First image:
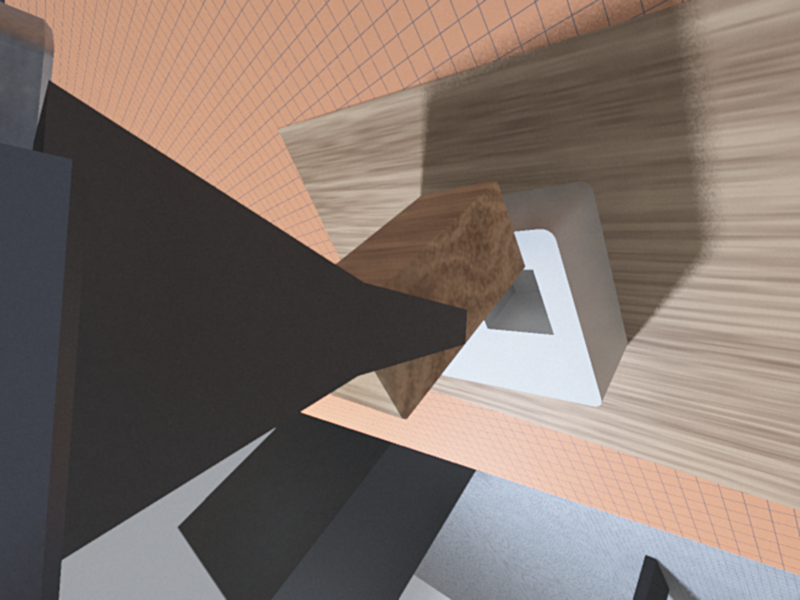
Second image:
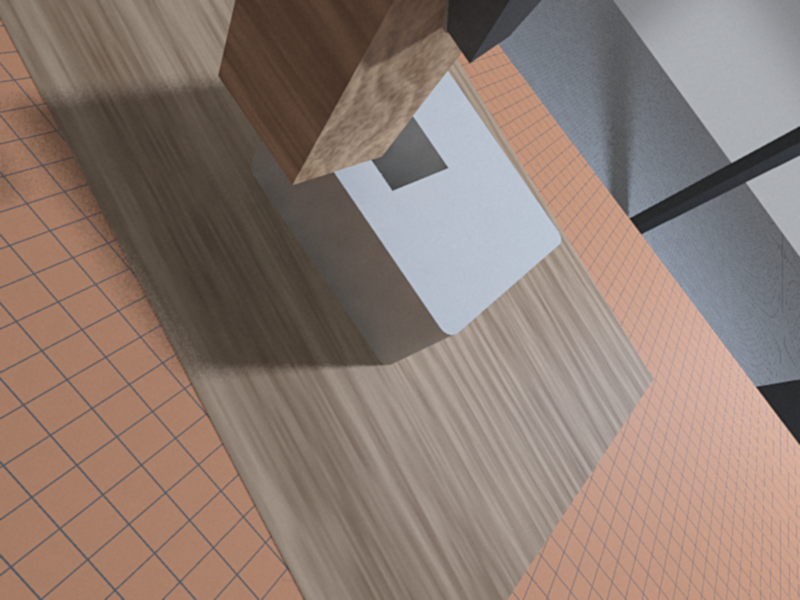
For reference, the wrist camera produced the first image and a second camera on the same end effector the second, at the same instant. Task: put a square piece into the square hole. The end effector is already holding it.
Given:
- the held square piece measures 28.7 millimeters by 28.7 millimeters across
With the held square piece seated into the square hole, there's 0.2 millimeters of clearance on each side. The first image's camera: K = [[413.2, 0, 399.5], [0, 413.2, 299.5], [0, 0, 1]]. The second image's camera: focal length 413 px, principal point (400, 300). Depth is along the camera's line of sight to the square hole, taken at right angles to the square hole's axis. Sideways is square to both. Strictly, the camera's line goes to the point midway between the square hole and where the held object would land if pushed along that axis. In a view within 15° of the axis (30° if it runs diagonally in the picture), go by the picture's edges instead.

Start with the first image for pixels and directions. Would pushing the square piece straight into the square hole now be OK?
Not yet. Move the square piece 0.0256 m to the right and 0.0277 m away from the viewer. Then slide it straight in.

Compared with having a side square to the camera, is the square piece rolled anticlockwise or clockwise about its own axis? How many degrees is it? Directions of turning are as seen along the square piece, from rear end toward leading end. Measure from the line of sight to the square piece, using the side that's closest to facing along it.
31 deg clockwise
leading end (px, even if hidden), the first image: (472, 229)
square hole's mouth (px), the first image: (507, 302)
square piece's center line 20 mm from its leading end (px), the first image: (438, 263)
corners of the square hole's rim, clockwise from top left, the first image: (463, 271), (533, 269), (554, 335), (487, 329)
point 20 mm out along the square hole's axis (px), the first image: (482, 335)
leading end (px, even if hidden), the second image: (306, 121)
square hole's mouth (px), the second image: (396, 140)
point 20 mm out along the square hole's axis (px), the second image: (433, 93)
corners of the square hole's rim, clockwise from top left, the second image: (336, 109), (400, 97), (448, 168), (392, 191)
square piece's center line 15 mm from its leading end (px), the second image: (330, 72)
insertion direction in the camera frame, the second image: [-0.52, 0.36, 0.77]
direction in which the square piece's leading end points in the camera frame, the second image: [-0.52, 0.36, 0.77]
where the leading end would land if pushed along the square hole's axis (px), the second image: (291, 151)
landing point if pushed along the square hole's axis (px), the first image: (488, 212)
